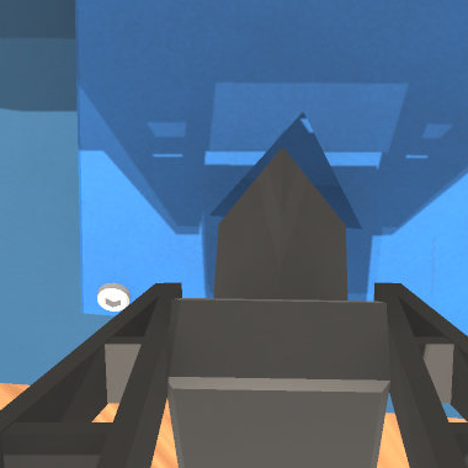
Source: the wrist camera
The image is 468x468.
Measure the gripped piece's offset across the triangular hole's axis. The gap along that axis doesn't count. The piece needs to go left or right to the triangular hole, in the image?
Right
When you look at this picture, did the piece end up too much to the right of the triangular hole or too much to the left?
left
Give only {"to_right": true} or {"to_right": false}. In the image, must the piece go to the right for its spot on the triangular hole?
{"to_right": true}
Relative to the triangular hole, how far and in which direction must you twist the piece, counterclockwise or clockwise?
Twist it 6.2° clockwise.
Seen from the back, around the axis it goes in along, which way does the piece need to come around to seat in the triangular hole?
Clockwise
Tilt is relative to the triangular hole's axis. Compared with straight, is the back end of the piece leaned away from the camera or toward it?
Away from the camera
